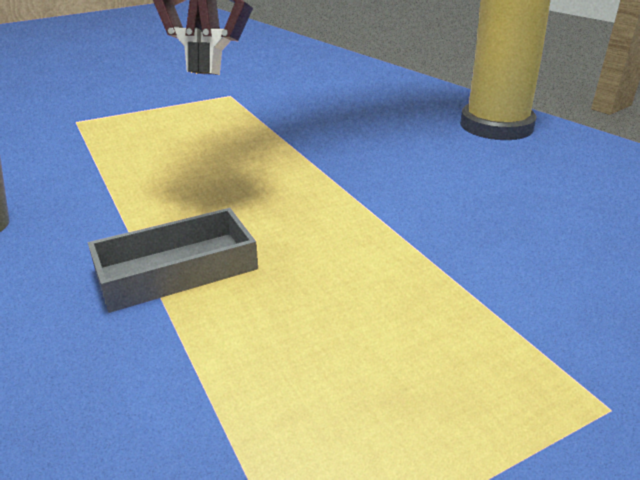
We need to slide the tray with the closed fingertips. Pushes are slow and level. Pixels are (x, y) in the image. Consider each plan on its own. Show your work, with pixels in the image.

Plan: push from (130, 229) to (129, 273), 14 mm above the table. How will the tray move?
Center of mass: (175, 259)
Looking along the push, its line passes 34 mm right of the center of mass.
Pushing on the right turns it counterclockwise.
Answer: It slides, and turns counterclockwise by about 40° (seen from above).

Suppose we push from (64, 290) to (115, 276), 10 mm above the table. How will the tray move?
Center of mass: (175, 259)
The line of the push goes through the center of mass.
That leaves almost no lever to turn it.
Answer: It slides along with almost no turn.

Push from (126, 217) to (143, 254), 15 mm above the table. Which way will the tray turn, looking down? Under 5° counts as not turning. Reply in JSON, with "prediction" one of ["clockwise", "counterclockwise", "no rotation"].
Center of mass: (175, 259)
Looking along the push, its line passes 22 mm right of the center of mass.
Pushing on the right turns it counterclockwise.
Answer: {"prediction": "counterclockwise"}

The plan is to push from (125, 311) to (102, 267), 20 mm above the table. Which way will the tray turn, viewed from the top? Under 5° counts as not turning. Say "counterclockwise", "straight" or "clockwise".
Center of mass: (175, 259)
Looking along the push, its line passes 54 mm left of the center of mass.
Pushing on the left turns it clockwise.
Answer: clockwise

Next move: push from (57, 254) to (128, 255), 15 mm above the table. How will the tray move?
Center of mass: (175, 259)
Looking along the push, its line passes 1 mm right of the center of mass.
That leaves almost no lever to turn it.
Answer: It slides along with almost no turn.

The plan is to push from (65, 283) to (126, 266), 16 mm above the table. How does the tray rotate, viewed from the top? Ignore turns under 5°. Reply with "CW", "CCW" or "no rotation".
Center of mass: (175, 259)
The line of the push goes through the center of mass.
That leaves almost no lever to turn it.
Answer: no rotation
